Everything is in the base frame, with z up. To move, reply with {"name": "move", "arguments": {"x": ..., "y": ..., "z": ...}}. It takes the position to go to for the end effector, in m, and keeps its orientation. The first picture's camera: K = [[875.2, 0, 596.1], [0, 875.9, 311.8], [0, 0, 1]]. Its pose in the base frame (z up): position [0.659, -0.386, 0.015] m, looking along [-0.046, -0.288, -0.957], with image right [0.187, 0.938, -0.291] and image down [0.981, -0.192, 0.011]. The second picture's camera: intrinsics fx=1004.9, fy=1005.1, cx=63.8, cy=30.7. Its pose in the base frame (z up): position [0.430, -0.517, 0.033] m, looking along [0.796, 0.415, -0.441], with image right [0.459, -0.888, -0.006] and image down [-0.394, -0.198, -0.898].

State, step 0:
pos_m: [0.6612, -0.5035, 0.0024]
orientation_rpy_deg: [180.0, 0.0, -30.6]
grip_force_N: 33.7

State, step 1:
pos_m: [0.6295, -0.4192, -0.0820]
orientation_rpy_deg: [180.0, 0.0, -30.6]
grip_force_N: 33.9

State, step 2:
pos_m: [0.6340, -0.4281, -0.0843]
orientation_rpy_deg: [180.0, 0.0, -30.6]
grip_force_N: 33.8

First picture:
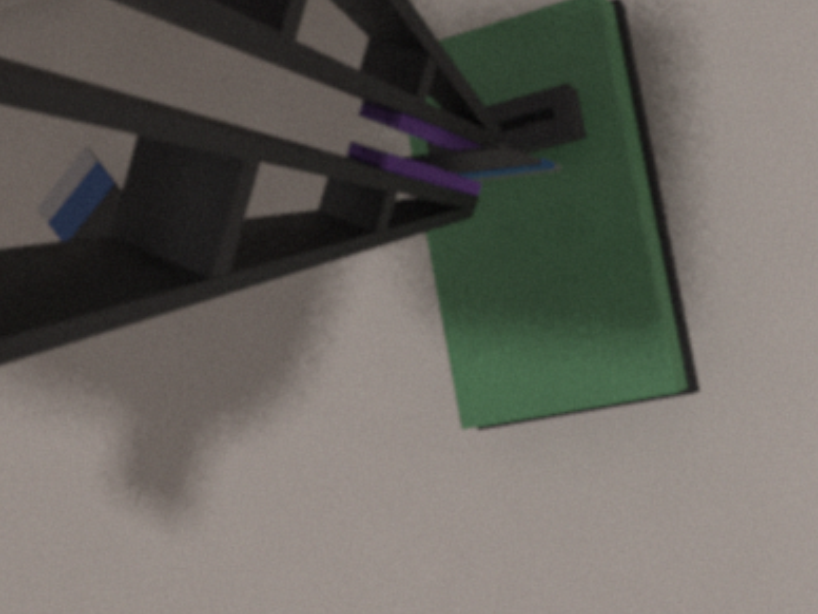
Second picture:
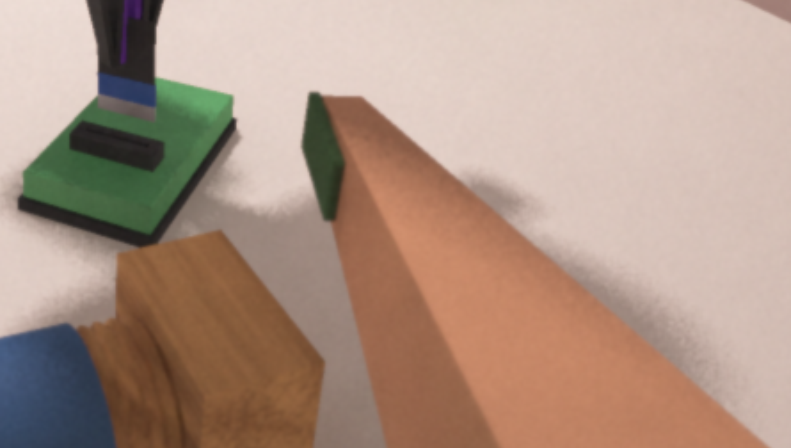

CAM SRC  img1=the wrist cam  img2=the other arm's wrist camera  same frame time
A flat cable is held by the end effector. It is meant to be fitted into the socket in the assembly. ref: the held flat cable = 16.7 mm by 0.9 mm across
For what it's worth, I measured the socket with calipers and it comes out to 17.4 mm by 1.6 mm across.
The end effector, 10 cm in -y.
{"name": "move", "arguments": {"x": 0.6340, "y": -0.5281, "z": -0.0843}}

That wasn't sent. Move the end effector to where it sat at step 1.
{"name": "move", "arguments": {"x": 0.6295, "y": -0.4192, "z": -0.0820}}
